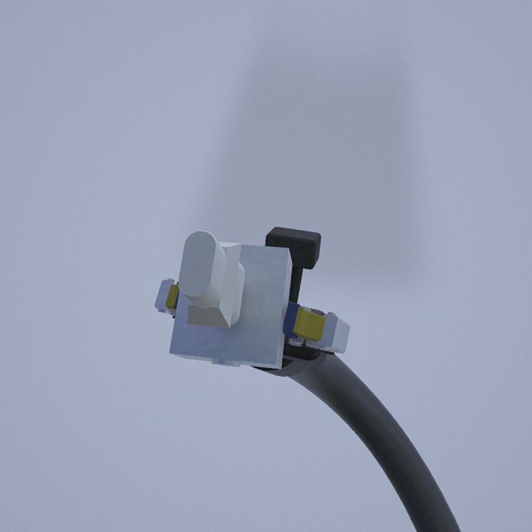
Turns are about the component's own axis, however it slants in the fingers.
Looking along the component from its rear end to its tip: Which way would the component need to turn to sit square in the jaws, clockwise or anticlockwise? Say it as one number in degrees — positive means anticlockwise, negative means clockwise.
8

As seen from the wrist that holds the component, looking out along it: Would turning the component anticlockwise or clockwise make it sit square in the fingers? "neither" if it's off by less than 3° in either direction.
Anticlockwise

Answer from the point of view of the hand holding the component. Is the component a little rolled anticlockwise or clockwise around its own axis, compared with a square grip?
Clockwise

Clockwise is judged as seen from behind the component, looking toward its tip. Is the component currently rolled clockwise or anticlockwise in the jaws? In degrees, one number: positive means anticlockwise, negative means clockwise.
-8

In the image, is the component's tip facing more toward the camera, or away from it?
Toward
